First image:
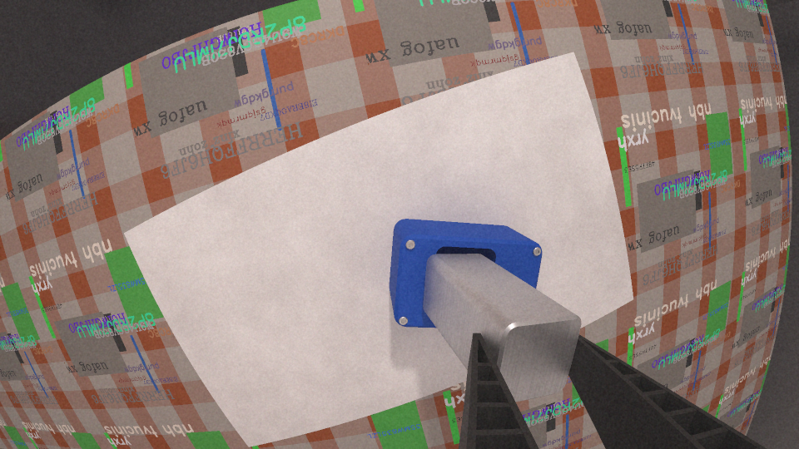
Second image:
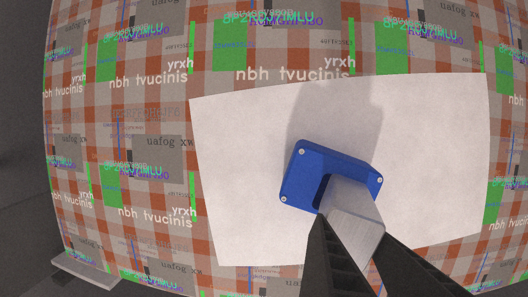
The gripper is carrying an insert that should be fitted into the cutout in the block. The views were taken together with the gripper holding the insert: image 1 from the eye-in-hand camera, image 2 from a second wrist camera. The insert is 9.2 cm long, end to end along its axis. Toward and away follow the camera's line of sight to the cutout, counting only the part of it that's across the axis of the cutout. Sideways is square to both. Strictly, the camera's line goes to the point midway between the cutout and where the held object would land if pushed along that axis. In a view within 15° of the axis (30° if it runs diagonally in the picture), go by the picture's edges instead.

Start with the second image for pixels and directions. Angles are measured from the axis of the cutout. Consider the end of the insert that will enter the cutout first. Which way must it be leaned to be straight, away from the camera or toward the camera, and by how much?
Toward the camera, 6°
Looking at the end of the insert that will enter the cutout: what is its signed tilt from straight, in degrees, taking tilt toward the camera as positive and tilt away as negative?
-6°
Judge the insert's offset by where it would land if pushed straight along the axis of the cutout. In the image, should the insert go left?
Yes
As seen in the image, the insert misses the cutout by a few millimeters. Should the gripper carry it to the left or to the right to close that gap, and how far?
To the left, 6.4 mm
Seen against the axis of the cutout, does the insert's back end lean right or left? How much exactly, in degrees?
6° left
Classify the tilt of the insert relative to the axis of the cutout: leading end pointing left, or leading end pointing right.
Right
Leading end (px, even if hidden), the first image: [453, 283]
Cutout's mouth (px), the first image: [463, 277]
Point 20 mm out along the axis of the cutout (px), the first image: [472, 289]
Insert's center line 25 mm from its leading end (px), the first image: [470, 299]
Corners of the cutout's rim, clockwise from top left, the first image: [436, 245], [497, 249], [488, 306], [430, 305]
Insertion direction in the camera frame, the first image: [-0.08, -0.19, 0.98]
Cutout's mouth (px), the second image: [335, 196]
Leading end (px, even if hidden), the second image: [343, 196]
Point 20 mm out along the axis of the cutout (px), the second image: [338, 204]
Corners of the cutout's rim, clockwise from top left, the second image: [324, 171], [360, 184], [345, 219], [310, 207]
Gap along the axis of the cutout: 2.5 mm
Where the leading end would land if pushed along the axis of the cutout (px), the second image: [342, 195]
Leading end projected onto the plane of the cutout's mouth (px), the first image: [452, 281]
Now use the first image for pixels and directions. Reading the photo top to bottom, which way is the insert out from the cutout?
Toward the bottom
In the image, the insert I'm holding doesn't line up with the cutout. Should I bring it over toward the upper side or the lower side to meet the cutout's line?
upper
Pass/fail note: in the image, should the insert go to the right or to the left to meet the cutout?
To the right
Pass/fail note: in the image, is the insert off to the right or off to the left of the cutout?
Off to the left
